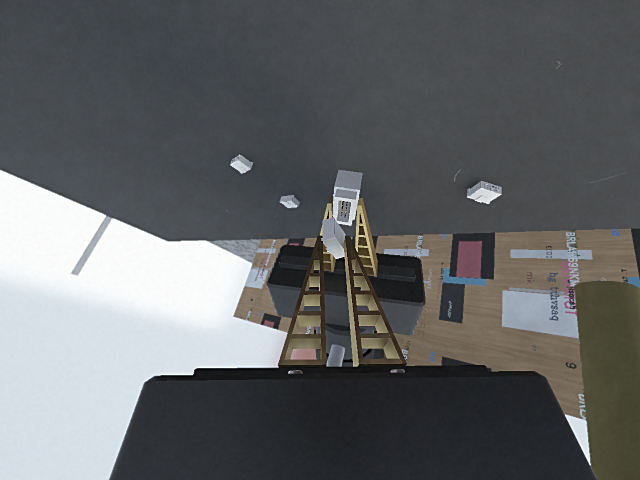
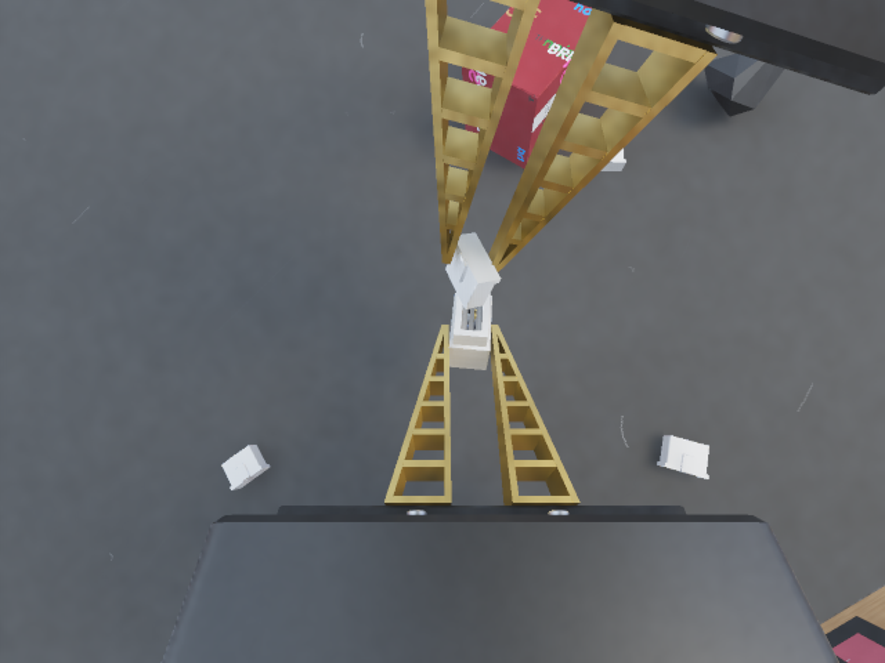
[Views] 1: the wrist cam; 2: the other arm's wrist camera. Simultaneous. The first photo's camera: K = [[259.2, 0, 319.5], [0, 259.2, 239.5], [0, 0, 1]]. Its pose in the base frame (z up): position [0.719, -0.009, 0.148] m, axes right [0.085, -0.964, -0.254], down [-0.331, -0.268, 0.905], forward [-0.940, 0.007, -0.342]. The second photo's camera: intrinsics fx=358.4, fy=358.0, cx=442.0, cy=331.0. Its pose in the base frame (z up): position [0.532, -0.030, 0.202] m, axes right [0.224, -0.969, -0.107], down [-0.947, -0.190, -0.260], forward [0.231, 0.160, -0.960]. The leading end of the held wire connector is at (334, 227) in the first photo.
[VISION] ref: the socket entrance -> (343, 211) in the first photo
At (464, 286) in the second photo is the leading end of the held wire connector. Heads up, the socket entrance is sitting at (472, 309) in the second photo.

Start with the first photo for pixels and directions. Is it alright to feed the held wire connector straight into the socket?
Not yet. Swing the held wire connector's back end 12° to the left, pivoting on its leading end. Twist it 28° clockwise, as seen from its back end. Shift the held wire connector 3.6 mm to the right and 0.6 mm nearer to the camera. Then slide it straight in.
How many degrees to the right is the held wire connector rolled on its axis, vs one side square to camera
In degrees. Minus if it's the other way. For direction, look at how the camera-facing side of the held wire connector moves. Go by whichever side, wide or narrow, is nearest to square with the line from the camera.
-22
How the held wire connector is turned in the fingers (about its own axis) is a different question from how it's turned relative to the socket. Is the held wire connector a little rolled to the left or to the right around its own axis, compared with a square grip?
Left
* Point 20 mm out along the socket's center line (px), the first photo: (338, 236)
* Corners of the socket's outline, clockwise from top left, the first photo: (338, 200), (351, 202), (348, 222), (336, 220)
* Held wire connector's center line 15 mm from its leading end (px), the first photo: (335, 247)
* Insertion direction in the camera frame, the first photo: [0.19, -0.77, 0.61]
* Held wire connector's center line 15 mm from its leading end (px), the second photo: (476, 257)
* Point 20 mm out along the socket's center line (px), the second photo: (476, 275)
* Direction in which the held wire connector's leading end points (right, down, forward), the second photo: [-0.20, 0.50, 0.84]
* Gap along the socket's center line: 13.8 mm
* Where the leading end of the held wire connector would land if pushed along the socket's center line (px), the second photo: (462, 309)
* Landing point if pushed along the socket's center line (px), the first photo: (337, 211)
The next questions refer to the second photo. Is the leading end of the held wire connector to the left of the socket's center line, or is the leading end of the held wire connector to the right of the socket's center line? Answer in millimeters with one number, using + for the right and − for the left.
-3.7
